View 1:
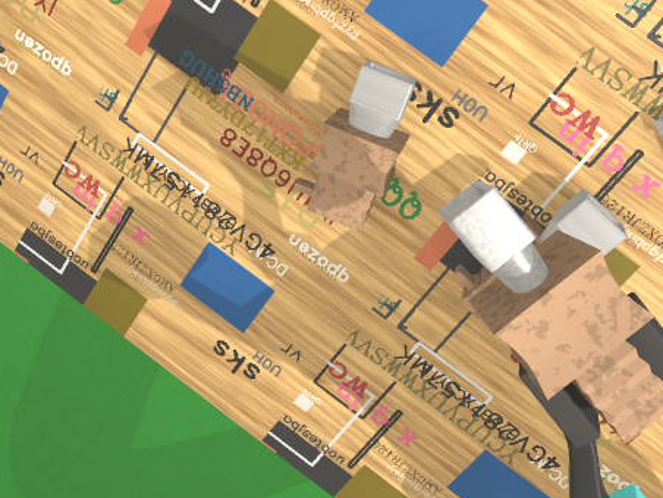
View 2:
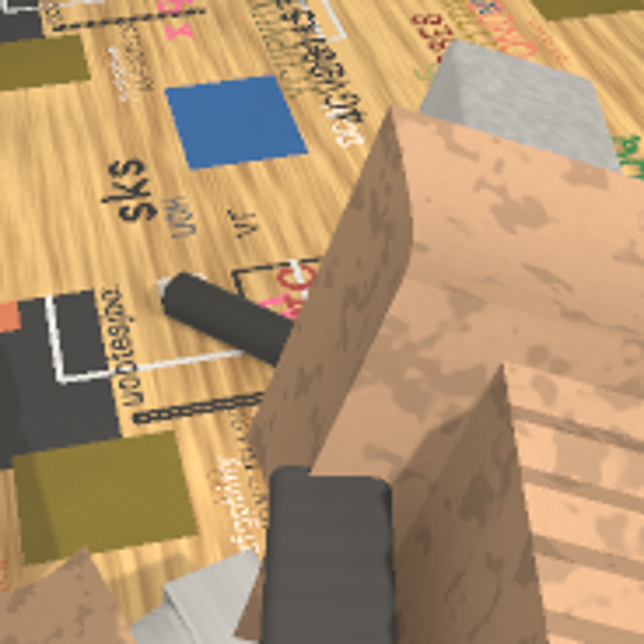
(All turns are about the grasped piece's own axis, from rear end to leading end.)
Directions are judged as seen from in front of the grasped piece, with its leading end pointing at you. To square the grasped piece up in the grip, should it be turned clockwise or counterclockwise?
clockwise
